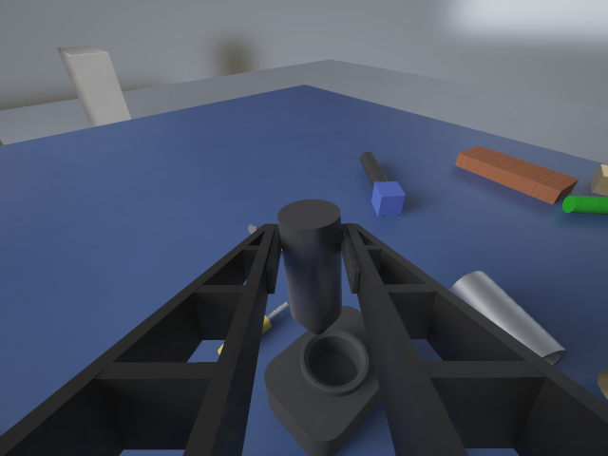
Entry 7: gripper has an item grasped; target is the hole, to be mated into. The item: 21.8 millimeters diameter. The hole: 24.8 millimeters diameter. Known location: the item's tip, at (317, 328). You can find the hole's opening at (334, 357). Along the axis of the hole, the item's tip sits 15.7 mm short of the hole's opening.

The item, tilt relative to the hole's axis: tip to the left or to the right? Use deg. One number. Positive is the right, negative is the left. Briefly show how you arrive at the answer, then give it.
Tip at (317, 328)
50 mm back along its center line: (310, 234)
If it were straight, that would be at (321, 242)
The difference has a component of 12.0 px to the left
At about 2.84 px/mm, that's 12.0 / 2.84 = 4.2 mm
Its back end leans asin(4.2 / 50) = 5° that way, so its tip points to the right
So: 5
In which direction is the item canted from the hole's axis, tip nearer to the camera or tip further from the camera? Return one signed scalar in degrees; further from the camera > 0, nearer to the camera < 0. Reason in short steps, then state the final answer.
Tip at (317, 328)
50 mm back along its center line: (310, 234)
If it were straight, that would be at (321, 242)
The difference has a component of 8.4 px further from the camera
At about 1.79 px/mm, that's 8.4 / 1.79 = 4.7 mm
Its back end leans asin(4.7 / 50) = 5° that way, so its tip points nearer to the camera
So: -5
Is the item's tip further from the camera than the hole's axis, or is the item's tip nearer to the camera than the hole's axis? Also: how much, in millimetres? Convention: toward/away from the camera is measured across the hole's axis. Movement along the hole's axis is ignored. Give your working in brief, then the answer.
Tip at (317, 328), hole at (334, 357)
Gap along the axis ≈ 15.7 mm
Pushed straight in, it lands at (316, 348)
Its miss has a component of 7.0 px further from the camera
Scale that way ≈ 1.93 px/mm
Offset = 7.0 / 1.93 = 3.6 mm
So: further, 3.6 mm
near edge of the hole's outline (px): (333, 383)
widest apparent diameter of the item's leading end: 15 px
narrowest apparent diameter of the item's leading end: 12 px
